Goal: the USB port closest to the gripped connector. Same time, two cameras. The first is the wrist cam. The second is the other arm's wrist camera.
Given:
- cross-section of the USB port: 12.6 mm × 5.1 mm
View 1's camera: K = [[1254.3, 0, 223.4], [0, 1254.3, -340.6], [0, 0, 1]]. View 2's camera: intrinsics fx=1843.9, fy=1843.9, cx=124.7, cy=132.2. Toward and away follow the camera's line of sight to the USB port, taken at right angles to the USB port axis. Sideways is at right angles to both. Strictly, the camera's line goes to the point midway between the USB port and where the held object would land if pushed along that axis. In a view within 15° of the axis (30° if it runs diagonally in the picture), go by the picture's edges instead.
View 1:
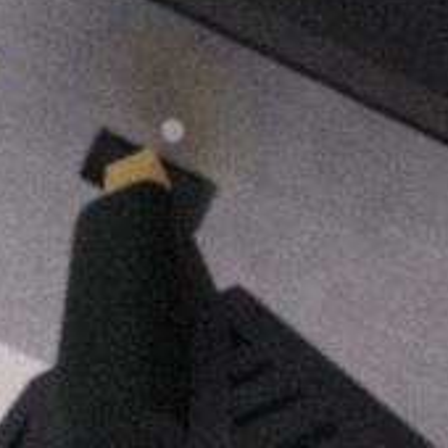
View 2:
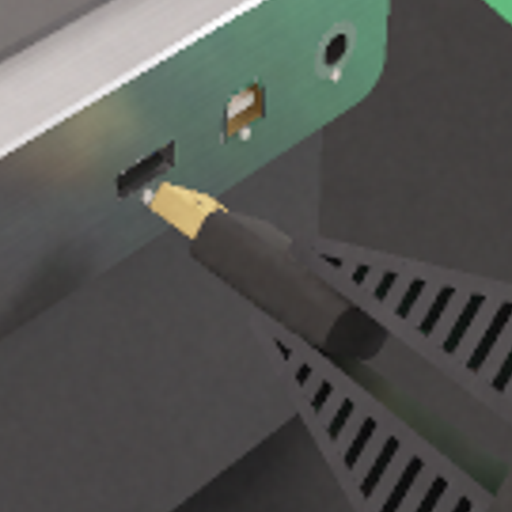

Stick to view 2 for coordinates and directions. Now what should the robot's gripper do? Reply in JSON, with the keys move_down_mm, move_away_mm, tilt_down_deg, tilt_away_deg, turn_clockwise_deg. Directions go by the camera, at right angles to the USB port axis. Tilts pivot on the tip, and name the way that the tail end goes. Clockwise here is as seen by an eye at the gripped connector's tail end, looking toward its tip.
{"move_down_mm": -1.1, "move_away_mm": 0.3, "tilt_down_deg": -2, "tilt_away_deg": 4, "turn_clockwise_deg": -41}
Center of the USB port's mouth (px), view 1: (148, 180)
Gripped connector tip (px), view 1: (156, 217)
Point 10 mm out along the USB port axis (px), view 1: (141, 223)
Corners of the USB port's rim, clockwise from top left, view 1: (100, 126), (219, 185), (196, 234), (77, 175)
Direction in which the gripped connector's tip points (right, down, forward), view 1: [-0.06, -0.01, 1.00]
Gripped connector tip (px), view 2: (178, 201)
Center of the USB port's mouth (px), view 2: (145, 170)
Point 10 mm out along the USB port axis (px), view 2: (189, 199)
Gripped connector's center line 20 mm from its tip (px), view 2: (264, 264)
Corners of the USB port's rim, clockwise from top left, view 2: (116, 177), (173, 140), (174, 165), (117, 201)
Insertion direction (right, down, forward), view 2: [-0.68, -0.44, 0.58]
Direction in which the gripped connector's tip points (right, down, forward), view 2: [-0.63, -0.45, 0.63]
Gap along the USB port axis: 8.5 mm
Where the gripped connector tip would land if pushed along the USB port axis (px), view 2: (140, 176)
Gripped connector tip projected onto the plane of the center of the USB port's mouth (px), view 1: (160, 180)

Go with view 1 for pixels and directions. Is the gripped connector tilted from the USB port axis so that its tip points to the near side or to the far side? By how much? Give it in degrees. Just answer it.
3° to the near side

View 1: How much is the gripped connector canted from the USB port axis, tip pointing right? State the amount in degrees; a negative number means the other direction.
-4

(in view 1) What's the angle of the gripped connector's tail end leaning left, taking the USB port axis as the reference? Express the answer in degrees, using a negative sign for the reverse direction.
-4
